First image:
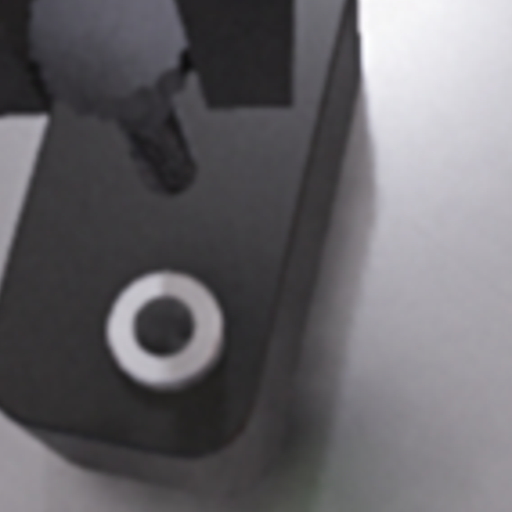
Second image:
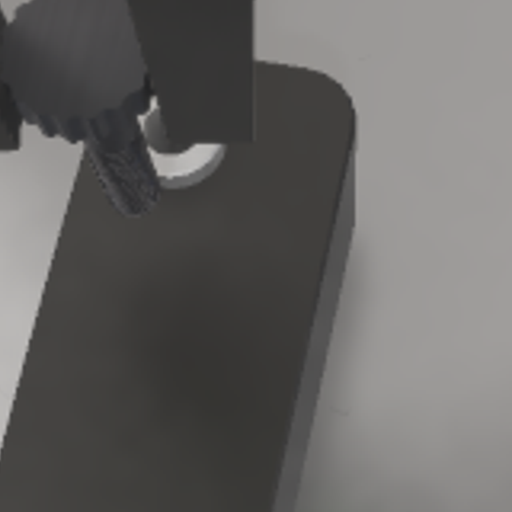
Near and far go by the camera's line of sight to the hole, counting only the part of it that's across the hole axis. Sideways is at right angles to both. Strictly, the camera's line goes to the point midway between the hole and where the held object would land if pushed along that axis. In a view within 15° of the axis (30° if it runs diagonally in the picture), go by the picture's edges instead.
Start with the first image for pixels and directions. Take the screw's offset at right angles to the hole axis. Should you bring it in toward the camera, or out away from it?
In toward the camera
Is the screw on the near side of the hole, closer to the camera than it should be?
No
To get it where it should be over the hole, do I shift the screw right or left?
left
